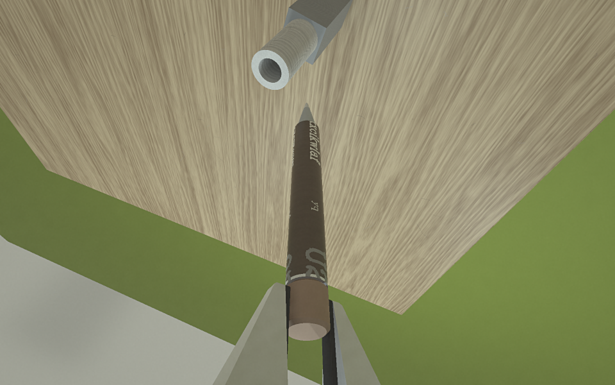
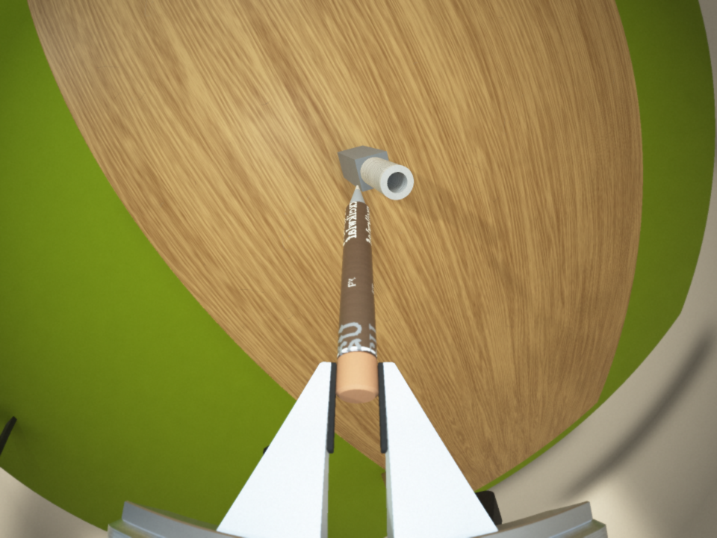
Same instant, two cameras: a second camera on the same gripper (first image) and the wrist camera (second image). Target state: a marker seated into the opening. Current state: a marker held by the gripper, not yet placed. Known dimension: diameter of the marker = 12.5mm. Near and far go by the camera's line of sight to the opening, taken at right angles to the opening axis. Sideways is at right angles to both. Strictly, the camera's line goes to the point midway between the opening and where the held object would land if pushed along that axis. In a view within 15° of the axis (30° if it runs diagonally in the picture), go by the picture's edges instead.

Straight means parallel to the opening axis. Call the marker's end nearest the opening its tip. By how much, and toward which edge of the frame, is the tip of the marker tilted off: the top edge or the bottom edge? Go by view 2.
21° toward the top edge
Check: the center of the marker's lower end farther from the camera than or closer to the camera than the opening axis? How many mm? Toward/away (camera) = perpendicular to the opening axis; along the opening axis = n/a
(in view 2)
Closer, 22 mm
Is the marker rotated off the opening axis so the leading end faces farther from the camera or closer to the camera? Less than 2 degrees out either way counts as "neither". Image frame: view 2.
Farther
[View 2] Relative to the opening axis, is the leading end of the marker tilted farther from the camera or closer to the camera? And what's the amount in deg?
Farther, 4 degrees
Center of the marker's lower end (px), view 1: [306, 103]
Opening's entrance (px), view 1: [269, 70]
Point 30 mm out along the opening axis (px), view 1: [243, 98]
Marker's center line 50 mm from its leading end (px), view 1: [306, 157]
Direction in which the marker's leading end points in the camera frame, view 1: [0.00, -0.68, 0.74]
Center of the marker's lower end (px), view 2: [357, 186]
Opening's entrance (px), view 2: [397, 182]
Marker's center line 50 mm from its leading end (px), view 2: [357, 235]
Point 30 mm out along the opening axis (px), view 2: [417, 193]
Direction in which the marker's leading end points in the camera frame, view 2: [0.00, -0.68, 0.74]
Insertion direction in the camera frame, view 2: [-0.25, -0.44, 0.86]
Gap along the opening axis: 3 mm
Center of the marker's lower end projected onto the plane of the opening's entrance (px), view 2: [356, 185]
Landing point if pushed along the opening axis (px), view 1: [308, 101]
